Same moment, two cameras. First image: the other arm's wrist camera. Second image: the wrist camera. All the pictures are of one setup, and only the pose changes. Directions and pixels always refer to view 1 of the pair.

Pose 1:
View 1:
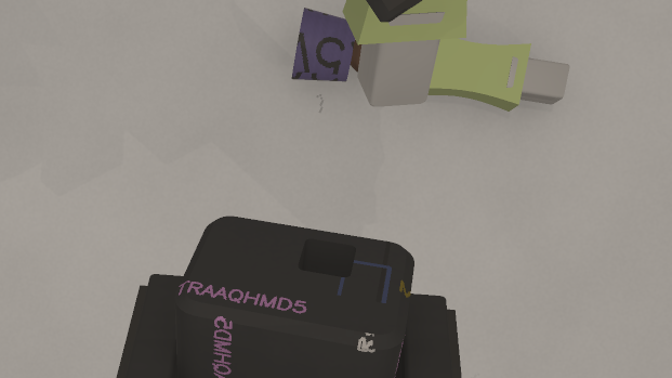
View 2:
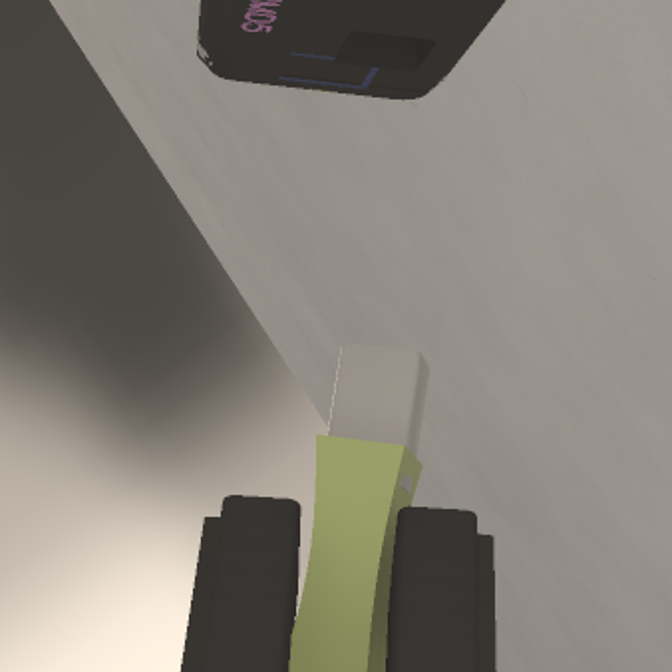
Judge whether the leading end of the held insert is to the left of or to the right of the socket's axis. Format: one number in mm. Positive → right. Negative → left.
+4.8
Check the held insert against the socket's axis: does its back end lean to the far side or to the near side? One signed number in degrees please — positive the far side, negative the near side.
-5
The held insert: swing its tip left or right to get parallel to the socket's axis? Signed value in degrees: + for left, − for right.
-1
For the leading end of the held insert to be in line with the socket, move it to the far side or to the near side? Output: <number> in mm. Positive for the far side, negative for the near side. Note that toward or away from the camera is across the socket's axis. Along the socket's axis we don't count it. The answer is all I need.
-2.7
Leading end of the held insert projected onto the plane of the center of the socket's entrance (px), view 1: (363, 250)

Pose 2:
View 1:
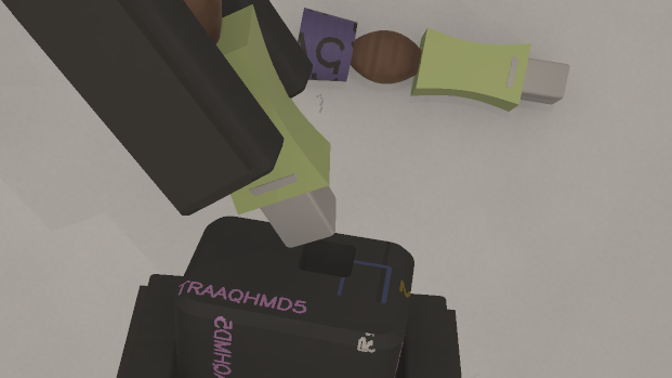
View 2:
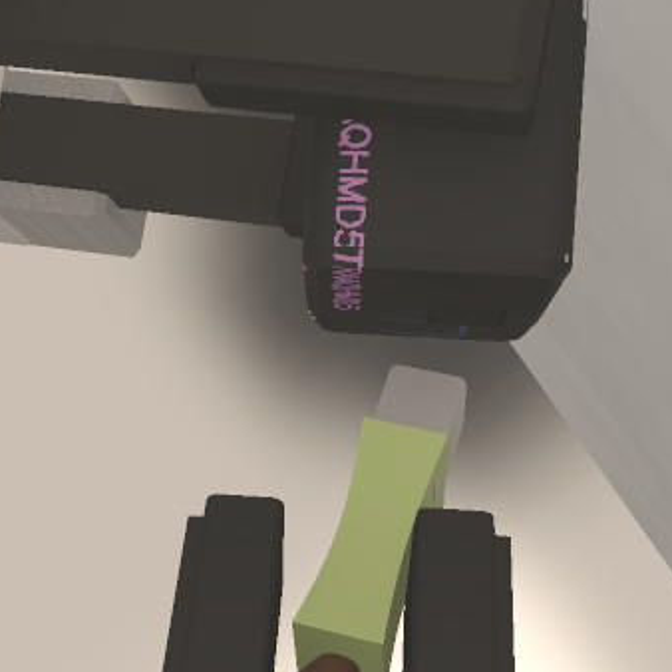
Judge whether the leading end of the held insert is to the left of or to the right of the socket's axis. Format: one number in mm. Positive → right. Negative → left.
-2.6
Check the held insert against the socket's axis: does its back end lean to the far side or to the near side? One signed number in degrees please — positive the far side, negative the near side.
-12
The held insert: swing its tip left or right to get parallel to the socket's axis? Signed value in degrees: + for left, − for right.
+28
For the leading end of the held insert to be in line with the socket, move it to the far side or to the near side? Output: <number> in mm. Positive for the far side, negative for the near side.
+2.9
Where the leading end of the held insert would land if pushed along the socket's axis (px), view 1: (306, 268)
